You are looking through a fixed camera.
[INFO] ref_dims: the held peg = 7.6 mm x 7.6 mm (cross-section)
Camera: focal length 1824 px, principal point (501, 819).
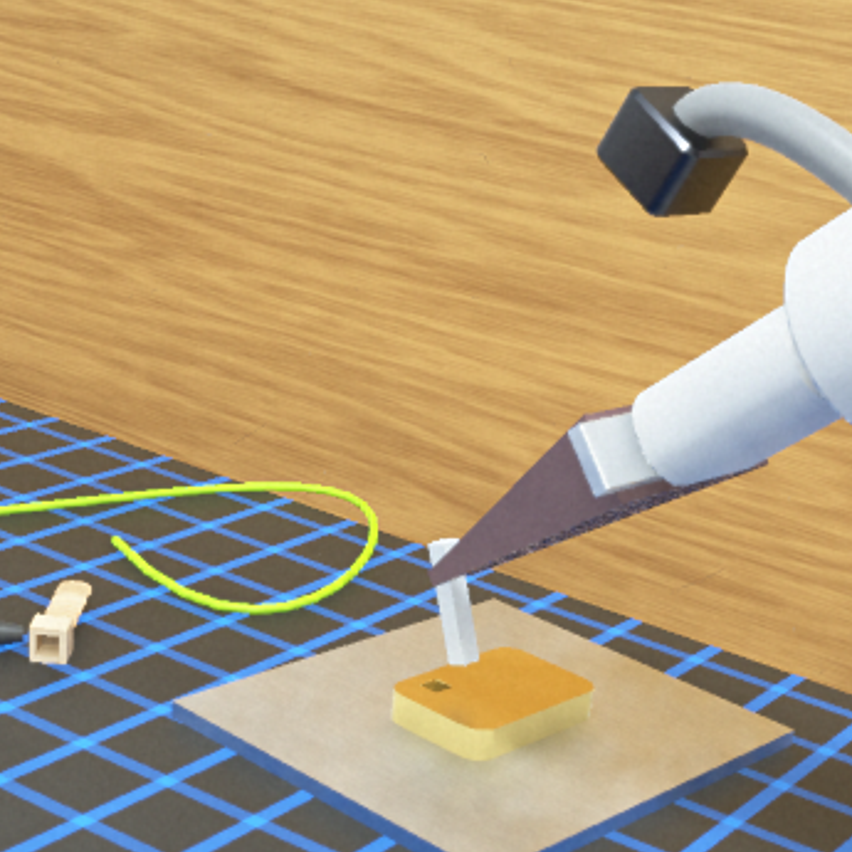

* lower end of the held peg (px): (464, 662)
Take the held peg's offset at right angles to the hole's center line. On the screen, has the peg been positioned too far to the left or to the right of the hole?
It has been positioned too far to the right.
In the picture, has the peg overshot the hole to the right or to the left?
It has overshot to the right.
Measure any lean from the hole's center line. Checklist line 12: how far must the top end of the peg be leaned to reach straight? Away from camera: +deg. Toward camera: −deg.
-11.8°
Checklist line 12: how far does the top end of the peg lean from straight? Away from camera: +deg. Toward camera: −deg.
11.8°
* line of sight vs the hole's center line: 65.5 deg
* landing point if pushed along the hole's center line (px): (461, 692)
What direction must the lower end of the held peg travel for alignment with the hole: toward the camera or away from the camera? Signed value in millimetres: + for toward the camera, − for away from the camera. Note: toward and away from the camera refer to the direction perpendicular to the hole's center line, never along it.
-4
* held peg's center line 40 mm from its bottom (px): (445, 550)
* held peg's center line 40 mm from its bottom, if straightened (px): (476, 555)
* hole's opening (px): (436, 685)
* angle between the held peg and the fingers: 69.5 deg
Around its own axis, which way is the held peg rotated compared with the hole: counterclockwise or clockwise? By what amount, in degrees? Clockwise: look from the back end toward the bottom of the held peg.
Hard to tell from this view: somewhere between 14.0 deg clockwise and 39.0 deg counterclockwise. A closer look or another angle would help.
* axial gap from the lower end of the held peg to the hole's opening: 12 mm
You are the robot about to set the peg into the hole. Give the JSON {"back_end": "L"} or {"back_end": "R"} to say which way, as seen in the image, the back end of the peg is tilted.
{"back_end": "L"}
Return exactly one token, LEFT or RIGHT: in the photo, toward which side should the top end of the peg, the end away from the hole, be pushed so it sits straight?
RIGHT
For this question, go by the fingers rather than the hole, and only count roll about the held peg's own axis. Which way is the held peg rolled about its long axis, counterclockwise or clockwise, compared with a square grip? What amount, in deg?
Hard to tell from this view: somewhere between 48.0 deg clockwise and 5.0 deg counterclockwise. I'd look again from closer, or from another side.
